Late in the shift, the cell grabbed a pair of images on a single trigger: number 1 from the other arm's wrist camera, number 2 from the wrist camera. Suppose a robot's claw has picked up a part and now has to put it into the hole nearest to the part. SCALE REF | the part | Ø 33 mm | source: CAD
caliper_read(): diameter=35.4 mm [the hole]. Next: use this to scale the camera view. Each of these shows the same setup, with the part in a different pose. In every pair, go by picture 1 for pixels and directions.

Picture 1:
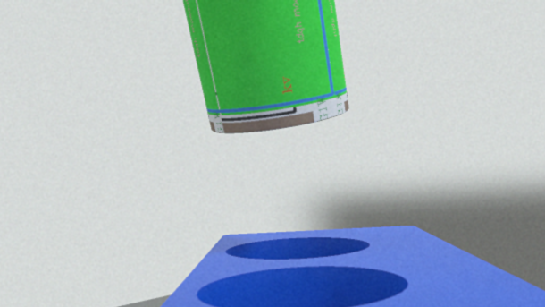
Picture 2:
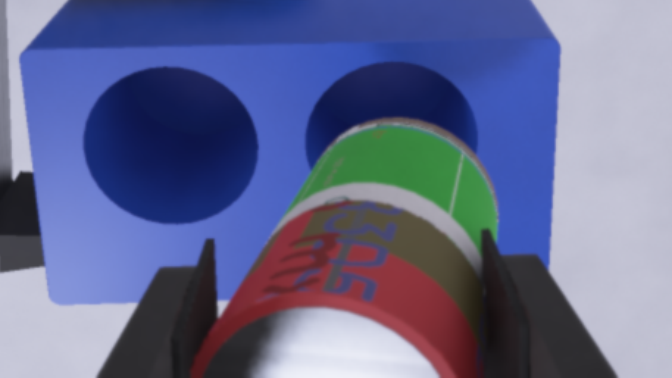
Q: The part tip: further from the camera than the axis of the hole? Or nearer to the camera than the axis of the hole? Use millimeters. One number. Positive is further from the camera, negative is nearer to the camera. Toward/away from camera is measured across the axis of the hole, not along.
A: -0.2

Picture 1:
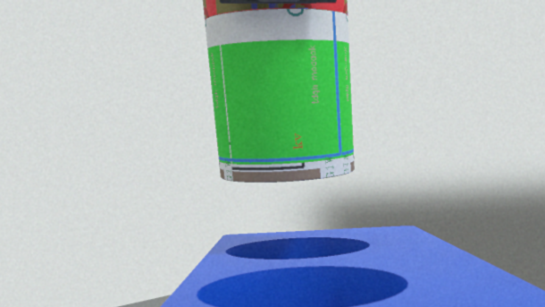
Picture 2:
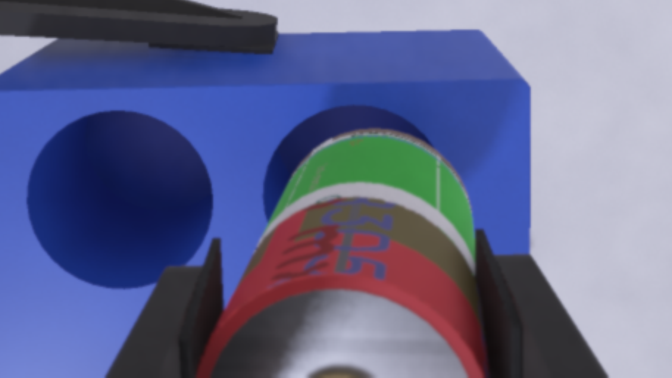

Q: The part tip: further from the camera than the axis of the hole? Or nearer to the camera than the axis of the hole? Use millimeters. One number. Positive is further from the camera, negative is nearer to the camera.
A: 3.3
